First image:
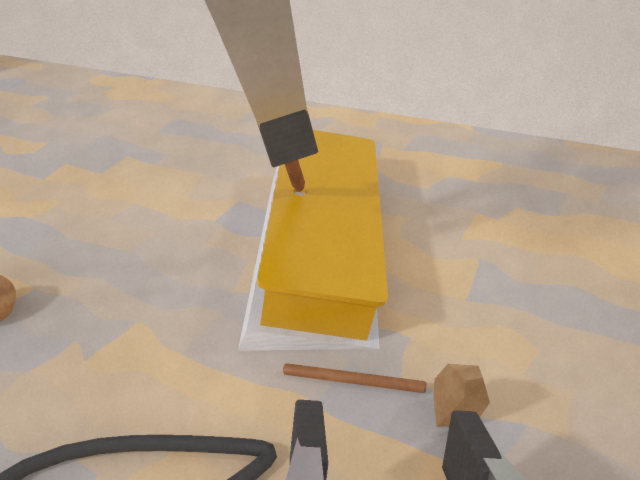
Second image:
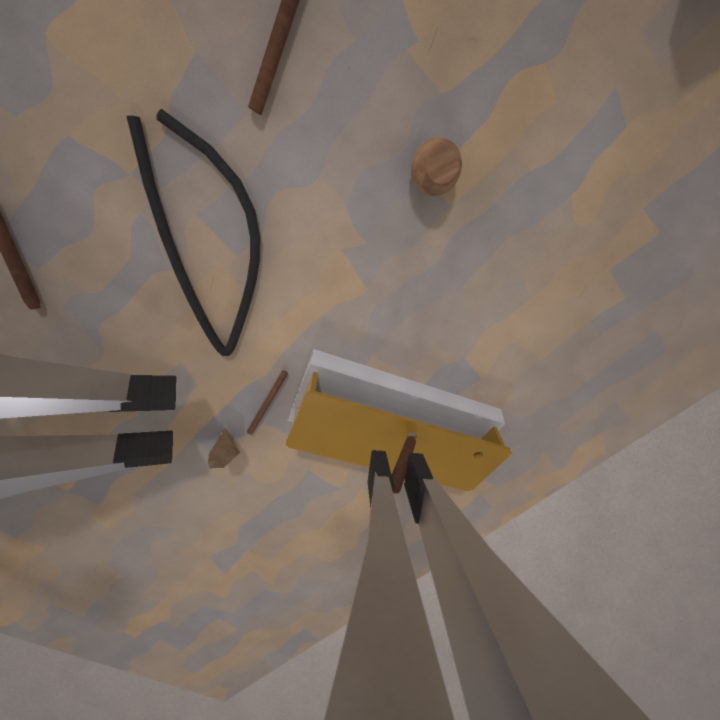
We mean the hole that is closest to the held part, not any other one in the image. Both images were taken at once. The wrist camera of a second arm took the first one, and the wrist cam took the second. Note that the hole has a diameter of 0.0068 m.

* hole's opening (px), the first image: x=300, y=191
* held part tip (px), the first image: x=299, y=187
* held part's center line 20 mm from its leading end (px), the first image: x=291, y=162
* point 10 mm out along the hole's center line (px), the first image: x=303, y=173
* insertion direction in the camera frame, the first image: [-0.16, 0.80, 0.58]
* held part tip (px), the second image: x=411, y=439
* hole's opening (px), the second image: x=411, y=436
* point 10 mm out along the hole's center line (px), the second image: x=413, y=449
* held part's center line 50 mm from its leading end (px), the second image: x=396, y=481
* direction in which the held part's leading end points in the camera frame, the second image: [0.30, -0.18, 0.94]
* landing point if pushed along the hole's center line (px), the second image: x=411, y=436
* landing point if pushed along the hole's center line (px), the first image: x=299, y=191
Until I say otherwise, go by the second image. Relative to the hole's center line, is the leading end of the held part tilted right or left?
right
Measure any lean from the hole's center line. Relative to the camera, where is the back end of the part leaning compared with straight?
Toward the camera
